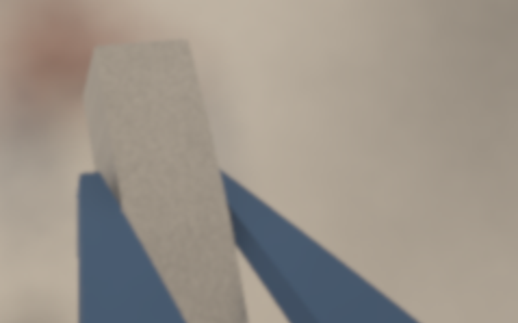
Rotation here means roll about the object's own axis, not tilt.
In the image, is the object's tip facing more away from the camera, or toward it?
away

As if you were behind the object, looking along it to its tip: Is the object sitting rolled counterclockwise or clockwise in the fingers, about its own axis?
counterclockwise
